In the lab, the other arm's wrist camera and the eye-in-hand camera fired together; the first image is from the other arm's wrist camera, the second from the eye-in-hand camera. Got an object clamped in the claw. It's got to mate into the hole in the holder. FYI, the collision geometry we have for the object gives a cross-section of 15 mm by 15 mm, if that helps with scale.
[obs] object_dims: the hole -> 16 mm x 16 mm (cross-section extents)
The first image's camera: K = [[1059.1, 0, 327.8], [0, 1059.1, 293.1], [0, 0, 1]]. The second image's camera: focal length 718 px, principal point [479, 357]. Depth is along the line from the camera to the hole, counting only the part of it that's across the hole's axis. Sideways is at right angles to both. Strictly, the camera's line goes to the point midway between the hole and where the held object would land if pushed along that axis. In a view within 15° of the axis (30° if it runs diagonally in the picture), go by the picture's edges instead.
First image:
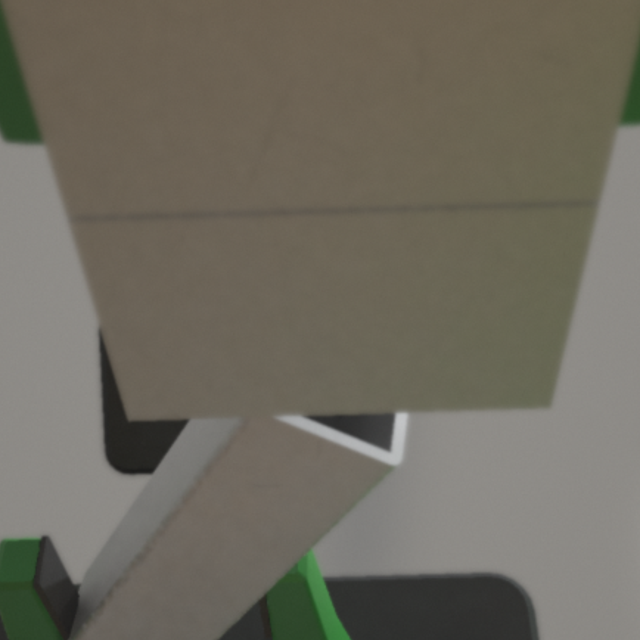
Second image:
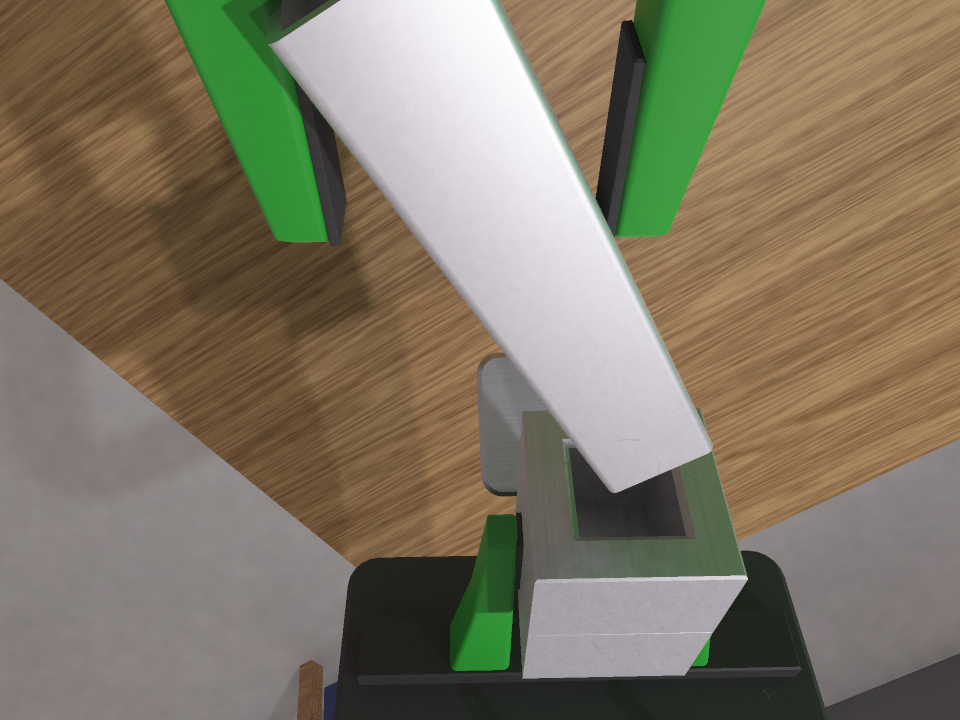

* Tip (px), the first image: [338, 373]
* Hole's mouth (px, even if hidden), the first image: [334, 261]
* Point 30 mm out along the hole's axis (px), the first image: [340, 456]
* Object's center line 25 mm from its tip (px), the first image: [239, 491]
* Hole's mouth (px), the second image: [625, 486]
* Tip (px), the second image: [643, 429]
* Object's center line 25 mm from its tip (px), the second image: [579, 323]
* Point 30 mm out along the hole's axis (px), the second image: [661, 361]
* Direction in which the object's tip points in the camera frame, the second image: [0.45, 0.56, 0.70]
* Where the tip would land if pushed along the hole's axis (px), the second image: [626, 487]
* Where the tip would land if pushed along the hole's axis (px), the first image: [335, 260]
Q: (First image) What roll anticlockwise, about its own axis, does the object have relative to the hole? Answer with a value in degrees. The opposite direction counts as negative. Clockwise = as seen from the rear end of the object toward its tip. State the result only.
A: 10
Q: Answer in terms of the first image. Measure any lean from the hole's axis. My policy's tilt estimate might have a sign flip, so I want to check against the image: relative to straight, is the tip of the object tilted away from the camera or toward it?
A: The tip is tilted toward the camera.
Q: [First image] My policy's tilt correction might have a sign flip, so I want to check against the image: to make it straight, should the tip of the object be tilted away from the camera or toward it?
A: The tip should be tilted away from the camera.
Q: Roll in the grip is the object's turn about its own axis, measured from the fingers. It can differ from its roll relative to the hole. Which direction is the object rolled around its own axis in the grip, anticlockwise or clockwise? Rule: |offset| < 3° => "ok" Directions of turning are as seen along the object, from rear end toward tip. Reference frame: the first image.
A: Anticlockwise
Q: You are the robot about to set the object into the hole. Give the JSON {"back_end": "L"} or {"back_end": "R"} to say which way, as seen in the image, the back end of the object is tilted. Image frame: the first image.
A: {"back_end": "L"}
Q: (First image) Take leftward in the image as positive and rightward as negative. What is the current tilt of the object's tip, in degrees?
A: -27°
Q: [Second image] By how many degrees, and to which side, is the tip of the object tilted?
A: 24° to the right
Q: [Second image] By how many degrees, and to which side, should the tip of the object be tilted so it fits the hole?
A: 24° to the left
